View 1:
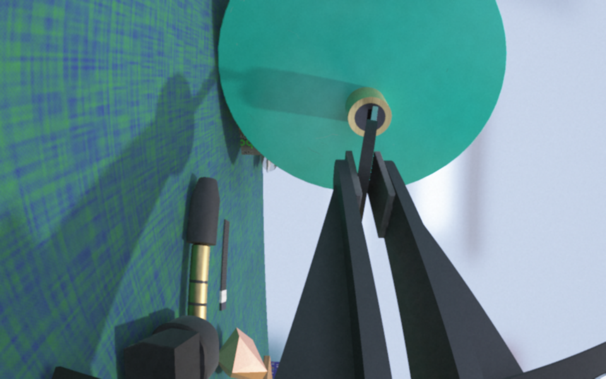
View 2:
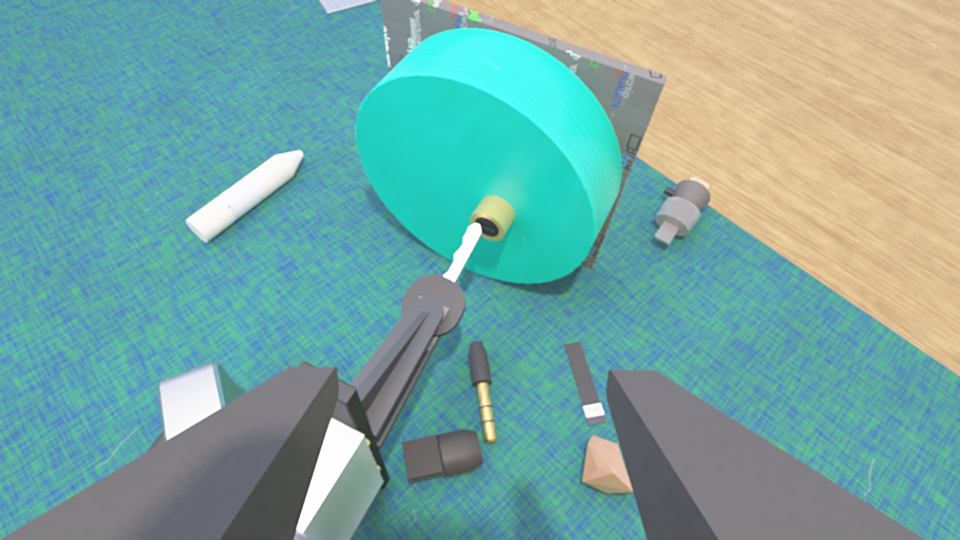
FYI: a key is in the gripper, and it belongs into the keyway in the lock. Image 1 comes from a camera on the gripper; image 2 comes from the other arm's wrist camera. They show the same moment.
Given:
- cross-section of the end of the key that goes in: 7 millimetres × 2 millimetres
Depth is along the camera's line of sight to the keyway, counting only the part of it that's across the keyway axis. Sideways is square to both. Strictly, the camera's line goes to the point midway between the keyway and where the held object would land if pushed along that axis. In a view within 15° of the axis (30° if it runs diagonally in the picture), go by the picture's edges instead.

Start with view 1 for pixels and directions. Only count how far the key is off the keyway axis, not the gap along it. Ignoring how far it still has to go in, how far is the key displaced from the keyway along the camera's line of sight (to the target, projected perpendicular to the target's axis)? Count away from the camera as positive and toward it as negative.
-3 mm
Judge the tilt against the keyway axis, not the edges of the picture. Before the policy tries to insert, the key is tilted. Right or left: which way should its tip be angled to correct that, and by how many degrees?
Left, 12 degrees
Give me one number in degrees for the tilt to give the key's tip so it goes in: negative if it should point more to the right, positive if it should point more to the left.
+12°
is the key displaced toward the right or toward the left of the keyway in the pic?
toward the right
